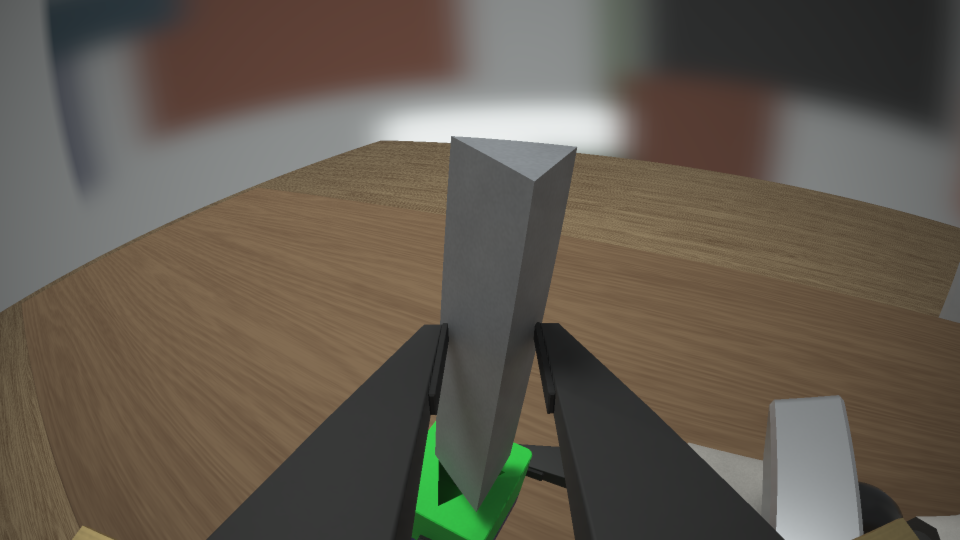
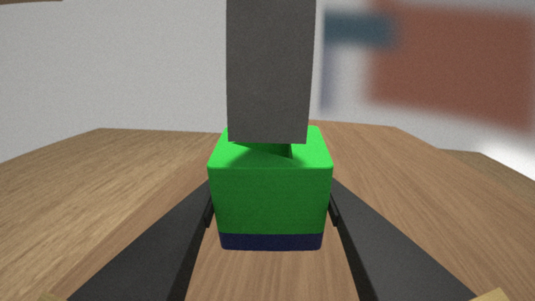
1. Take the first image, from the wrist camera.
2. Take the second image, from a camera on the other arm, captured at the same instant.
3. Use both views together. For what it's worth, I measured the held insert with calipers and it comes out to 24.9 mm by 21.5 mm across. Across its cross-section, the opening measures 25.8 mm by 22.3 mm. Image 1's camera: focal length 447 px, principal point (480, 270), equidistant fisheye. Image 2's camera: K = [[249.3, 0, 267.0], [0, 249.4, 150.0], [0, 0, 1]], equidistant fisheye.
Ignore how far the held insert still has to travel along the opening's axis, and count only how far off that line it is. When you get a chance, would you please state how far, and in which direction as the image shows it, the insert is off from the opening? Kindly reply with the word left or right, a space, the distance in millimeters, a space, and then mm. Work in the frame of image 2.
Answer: left 1.1 mm
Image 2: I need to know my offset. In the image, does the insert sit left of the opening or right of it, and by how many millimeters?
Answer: Left of it, 1.1 mm
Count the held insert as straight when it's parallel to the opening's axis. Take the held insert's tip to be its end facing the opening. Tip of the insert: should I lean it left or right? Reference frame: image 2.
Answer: Right.
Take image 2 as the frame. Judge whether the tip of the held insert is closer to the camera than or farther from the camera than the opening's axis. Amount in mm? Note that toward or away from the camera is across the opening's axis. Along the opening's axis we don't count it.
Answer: Closer, 5.0 mm
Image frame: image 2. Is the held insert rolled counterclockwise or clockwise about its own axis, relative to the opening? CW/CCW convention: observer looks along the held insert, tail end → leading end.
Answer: Counterclockwise
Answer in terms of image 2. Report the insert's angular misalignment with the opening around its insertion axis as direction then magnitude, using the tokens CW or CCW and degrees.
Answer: CCW 31
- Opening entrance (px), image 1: (460, 472)
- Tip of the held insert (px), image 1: (473, 473)
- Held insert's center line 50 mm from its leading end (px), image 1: (490, 365)
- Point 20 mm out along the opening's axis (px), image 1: (464, 440)
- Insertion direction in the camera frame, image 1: [-0.08, 0.81, 0.58]
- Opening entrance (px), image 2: (270, 142)
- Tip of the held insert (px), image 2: (267, 134)
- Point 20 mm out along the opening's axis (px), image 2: (269, 89)
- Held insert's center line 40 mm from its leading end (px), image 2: (271, 13)
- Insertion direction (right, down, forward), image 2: [0.02, 0.90, 0.44]
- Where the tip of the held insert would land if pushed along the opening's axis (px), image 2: (267, 148)
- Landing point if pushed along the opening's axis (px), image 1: (472, 481)
